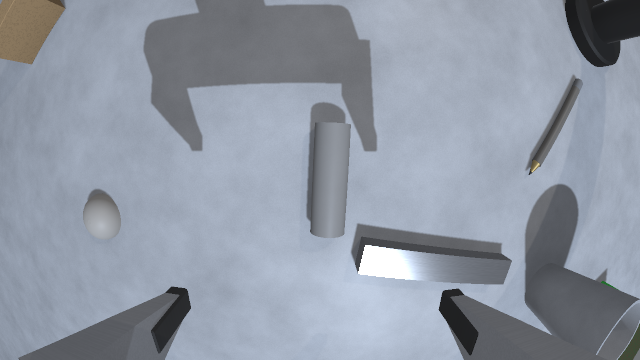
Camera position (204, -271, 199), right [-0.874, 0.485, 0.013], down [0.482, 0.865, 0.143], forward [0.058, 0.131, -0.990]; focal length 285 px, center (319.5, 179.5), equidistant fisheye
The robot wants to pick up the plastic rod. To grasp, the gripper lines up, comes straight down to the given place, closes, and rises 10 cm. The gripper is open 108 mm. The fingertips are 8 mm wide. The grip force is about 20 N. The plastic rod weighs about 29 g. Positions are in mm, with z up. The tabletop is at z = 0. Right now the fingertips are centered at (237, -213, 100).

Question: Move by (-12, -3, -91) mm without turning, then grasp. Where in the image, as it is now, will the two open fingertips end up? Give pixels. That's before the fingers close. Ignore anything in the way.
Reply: (251, 222) and (403, 223)

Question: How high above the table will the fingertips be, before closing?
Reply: 10 mm

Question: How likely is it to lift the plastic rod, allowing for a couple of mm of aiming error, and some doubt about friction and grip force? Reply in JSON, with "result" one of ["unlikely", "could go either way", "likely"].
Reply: {"result": "likely"}

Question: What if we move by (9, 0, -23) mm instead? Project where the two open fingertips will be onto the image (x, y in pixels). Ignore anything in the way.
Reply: (194, 282) and (407, 286)

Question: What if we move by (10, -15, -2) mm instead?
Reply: (156, 276) and (405, 285)

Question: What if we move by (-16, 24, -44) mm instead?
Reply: (265, 281) and (447, 276)

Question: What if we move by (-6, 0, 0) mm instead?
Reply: (199, 294) and (451, 293)

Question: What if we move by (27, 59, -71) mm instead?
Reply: (248, 324) and (395, 323)

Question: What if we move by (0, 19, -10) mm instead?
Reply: (221, 318) and (443, 315)

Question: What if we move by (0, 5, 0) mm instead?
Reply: (196, 307) and (443, 308)

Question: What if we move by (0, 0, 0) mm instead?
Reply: (189, 299) and (440, 300)
